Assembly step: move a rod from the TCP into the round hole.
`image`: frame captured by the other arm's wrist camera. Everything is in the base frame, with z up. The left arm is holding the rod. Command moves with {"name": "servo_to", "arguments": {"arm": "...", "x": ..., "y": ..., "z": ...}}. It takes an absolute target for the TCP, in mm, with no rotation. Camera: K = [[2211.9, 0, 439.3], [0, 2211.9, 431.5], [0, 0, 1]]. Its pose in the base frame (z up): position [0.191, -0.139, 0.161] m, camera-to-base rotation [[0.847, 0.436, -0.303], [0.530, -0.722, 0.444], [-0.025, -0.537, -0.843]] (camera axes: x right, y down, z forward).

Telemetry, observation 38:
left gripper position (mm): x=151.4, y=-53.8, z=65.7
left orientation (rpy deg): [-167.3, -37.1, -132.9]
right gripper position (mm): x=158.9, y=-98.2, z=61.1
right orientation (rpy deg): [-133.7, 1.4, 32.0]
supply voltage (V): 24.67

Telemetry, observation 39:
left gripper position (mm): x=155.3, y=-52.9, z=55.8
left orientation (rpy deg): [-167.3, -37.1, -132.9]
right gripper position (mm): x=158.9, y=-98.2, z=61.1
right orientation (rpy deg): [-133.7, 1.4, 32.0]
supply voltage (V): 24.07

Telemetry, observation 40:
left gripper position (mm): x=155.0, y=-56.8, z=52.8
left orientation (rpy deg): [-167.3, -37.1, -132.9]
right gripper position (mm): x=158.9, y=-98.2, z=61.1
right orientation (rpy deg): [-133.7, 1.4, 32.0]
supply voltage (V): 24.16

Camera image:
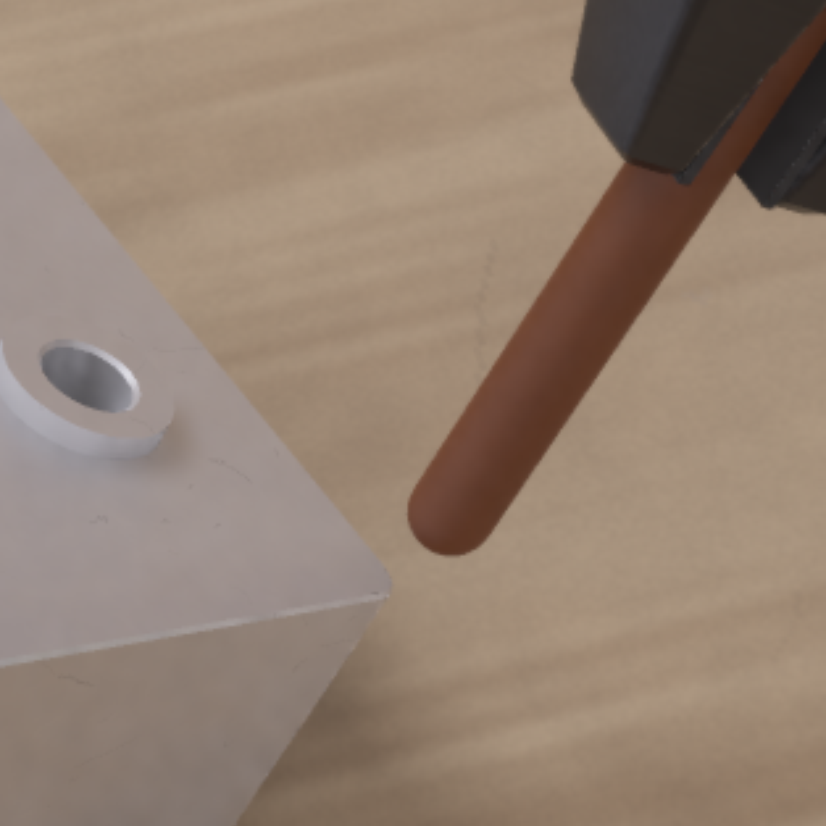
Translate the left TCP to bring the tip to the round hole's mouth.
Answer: {"name": "servo_to", "arguments": {"arm": "left", "x": 131.8, "y": -63.0, "z": 64.1}}
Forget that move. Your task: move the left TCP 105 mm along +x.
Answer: {"name": "servo_to", "arguments": {"arm": "left", "x": 260.0, "y": -56.8, "z": 52.8}}
